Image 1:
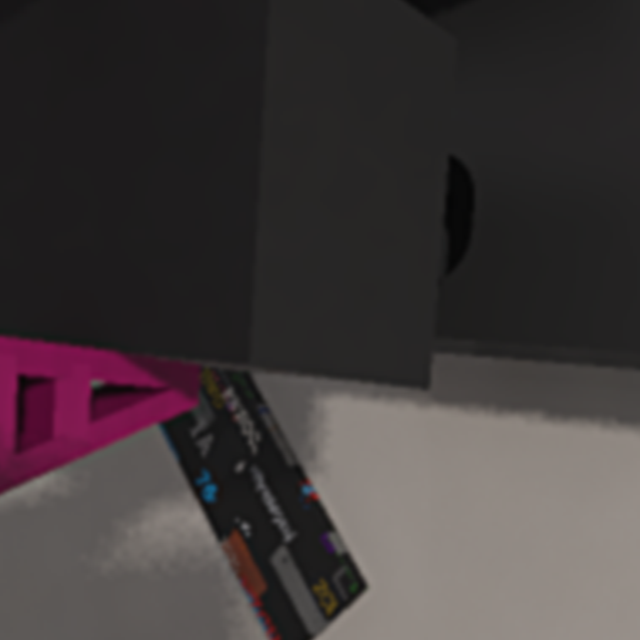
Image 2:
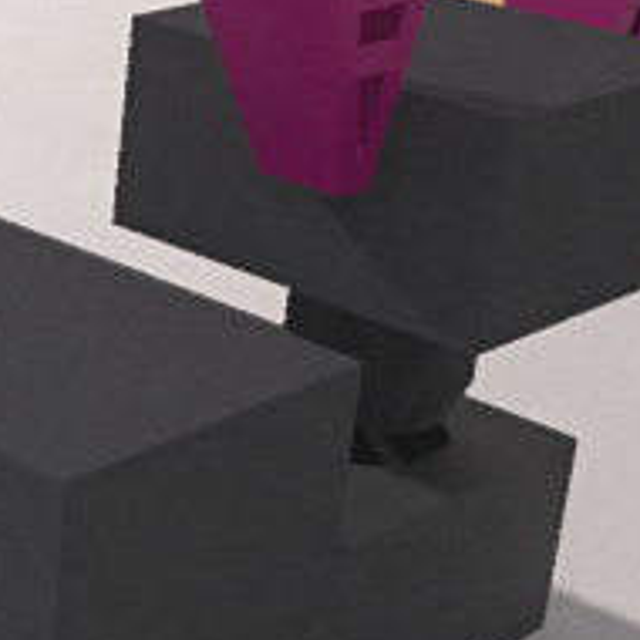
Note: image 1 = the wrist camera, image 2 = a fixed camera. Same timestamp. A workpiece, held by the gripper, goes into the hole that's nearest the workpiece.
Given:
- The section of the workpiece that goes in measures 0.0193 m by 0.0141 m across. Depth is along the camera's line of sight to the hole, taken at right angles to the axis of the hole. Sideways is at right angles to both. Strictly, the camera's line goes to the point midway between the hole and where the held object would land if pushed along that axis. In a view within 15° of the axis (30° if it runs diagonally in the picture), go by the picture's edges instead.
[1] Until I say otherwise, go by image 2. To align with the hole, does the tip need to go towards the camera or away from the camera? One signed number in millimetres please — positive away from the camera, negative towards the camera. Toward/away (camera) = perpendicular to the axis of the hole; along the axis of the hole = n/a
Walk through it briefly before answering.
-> Image 2: tip at (369, 404), hole at (338, 419)
Image 1: tip at (406, 255), hole at (411, 216)
Let g be the gap along the axis, d the offset away from image 2's camera, and s the offset to the right in image 2
s ≈ 2.9 mm
In image 2 it looks 2.0 mm out along the axis: 0.91 g + 0.4 d = 2.0
In image 1 it looks -0.9 mm out along the axis: 0.71 g - 0.53 d + 0.45 s = -0.9
Solving: g = 0.2 mm, d = 4.5 mm
So: -4.5

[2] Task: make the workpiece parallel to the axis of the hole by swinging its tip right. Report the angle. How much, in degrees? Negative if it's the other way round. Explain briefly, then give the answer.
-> Tip at (369, 404)
30 mm back along its center line: (409, 134)
If it were straight, that would be at (408, 135)
The difference has a component of 1.4 px right
At about 10.24 px/mm, that's 1.4 / 10.24 = 0.1 mm
Its rear end leans asin(0.1 / 30) = 0° that way
So: 0

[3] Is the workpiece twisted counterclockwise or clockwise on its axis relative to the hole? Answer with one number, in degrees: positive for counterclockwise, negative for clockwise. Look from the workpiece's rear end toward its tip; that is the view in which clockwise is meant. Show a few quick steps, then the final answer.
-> Across its tip, its midline runs from (314, 382) to (427, 427)
Matched to the hole, that would run from (314, 382) to (427, 427)
So it's rolled about 0°
So: 0

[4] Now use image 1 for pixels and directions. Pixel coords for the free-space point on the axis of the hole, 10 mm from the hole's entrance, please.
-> (355, 193)

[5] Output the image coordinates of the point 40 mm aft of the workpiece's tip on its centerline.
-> (103, 152)

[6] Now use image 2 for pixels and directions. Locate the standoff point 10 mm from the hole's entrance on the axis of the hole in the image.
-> (351, 331)

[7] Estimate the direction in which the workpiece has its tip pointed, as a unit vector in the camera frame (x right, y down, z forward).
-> [-0.03, 0.93, 0.38]

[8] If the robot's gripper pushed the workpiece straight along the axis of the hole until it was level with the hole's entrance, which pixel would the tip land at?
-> (369, 406)

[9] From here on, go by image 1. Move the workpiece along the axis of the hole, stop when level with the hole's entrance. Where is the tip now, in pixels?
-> (407, 256)
